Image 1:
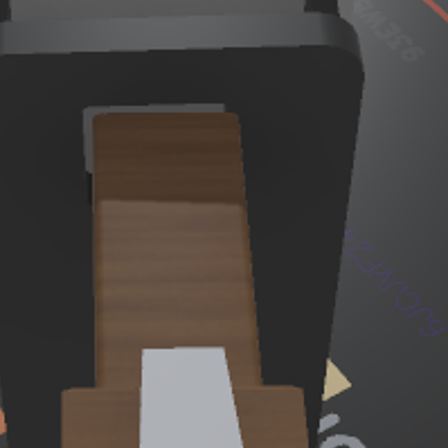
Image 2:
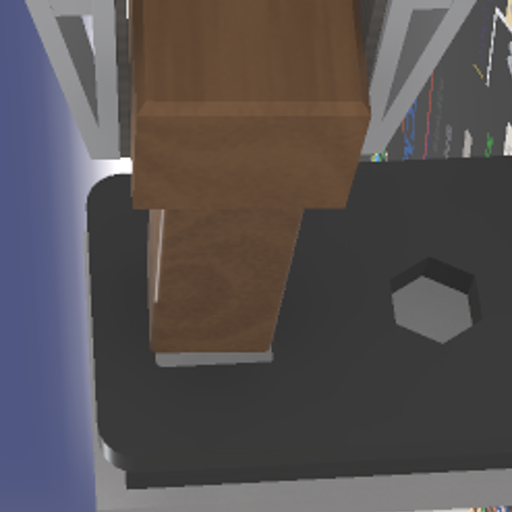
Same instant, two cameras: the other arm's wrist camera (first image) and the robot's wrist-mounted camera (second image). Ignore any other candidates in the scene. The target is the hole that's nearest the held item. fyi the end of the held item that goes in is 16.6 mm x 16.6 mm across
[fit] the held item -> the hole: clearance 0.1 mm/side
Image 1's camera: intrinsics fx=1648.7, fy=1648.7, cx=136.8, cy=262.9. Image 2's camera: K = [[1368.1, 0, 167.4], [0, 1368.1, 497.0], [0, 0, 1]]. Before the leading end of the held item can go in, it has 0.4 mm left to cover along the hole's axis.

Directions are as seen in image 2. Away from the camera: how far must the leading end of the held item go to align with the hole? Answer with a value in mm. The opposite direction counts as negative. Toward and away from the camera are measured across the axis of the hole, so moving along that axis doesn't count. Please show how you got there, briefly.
Image 2: tip at (207, 303), hole at (212, 310)
Image 1: tip at (163, 154), hole at (155, 156)
Let g be the gap along the axis, d the offset away from image 2's camera, and s the offset to the right in image 2
s ≈ -0.8 mm
In image 2 it looks 0.9 mm out along the axis: 0.5 g + 0.87 d = 0.9
In image 1 it looks -0.1 mm out along the axis: 0.72 g + 0.12 d + 0.68 s = -0.1
Solving: g = 0.5 mm, d = 0.8 mm
Answer: -0.8

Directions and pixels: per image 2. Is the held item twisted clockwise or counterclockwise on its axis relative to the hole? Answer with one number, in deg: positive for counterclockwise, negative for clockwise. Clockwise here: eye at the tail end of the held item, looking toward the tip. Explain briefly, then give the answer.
Across its tip, its midline runs from (155, 304) to (259, 303)
Matched to the hole, that would run from (155, 305) to (258, 302)
So it's rolled about 2° clockwise
Answer: -2

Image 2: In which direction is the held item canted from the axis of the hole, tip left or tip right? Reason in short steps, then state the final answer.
Tip at (207, 303)
50 mm back along its center line: (241, 66)
If it were straight, that would be at (225, 65)
The difference has a component of 16.1 px right
At about 9.44 px/mm, that's 16.1 / 9.44 = 1.7 mm
Its tail end leans asin(1.7 / 50) = 2° that way, so its tip points left
Answer: left
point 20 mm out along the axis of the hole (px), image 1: (162, 287)
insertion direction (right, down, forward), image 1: [-0.03, -0.77, 0.64]
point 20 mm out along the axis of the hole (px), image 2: (219, 231)
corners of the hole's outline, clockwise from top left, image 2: (148, 261), (266, 256), (278, 361), (156, 367)
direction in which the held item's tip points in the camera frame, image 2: [-0.04, 0.37, 0.93]
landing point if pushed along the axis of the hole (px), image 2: (207, 305)
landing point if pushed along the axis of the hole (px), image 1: (163, 152)
